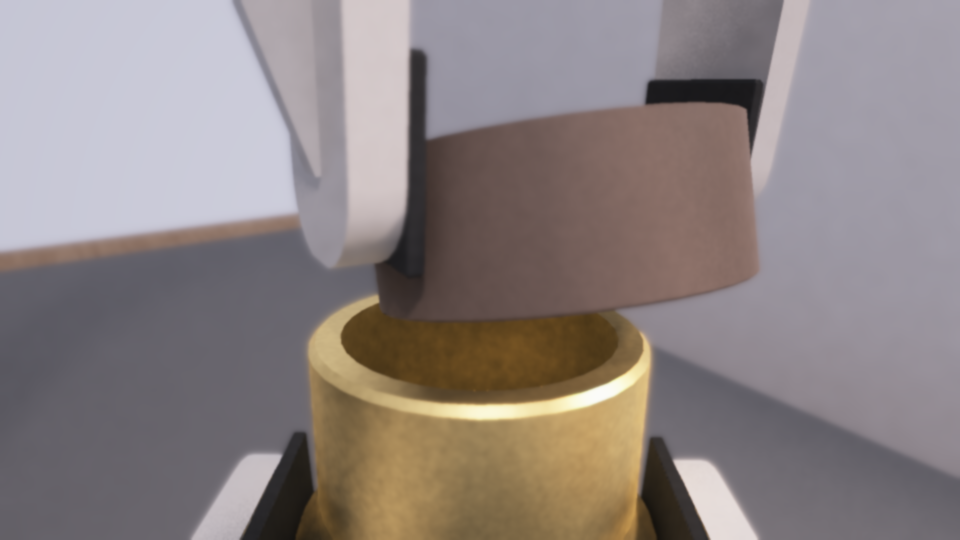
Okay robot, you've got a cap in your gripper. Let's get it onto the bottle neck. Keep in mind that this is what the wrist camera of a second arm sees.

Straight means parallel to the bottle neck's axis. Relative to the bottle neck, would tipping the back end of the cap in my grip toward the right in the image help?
Yes
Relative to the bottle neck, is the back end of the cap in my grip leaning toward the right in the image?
No
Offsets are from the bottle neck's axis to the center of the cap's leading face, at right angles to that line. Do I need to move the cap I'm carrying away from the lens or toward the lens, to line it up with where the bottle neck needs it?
I need to move it toward the lens.
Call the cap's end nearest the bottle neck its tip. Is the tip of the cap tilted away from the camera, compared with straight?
No
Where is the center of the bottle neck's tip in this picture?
[479, 327]
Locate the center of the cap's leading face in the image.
[560, 284]
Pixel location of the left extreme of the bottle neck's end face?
[325, 320]
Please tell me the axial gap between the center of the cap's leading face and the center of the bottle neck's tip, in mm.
4.9 mm
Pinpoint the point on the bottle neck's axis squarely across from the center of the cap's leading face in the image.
[480, 287]
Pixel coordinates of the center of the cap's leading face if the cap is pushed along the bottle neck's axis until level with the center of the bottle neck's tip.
[558, 323]
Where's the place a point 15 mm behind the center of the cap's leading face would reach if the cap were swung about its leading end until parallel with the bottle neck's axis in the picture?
[567, 157]
